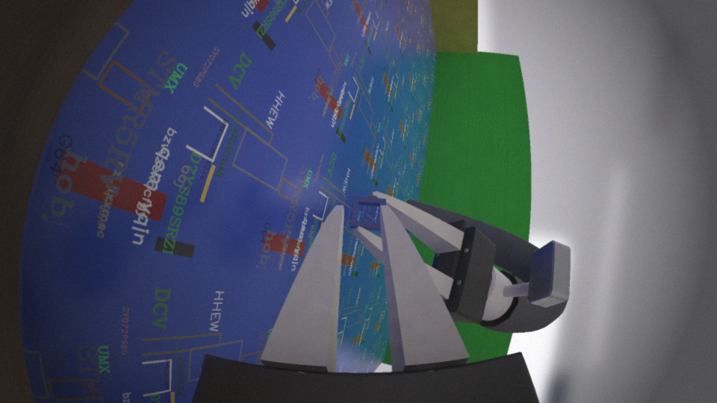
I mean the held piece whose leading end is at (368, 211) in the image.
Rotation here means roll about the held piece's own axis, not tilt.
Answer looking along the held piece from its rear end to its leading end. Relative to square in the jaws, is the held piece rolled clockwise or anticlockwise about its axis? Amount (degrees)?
15° clockwise
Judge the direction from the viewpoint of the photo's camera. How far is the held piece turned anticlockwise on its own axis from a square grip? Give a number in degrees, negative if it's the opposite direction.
15
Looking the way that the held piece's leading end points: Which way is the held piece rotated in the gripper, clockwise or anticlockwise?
clockwise
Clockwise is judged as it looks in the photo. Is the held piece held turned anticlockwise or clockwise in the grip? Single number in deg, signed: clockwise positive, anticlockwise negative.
-15
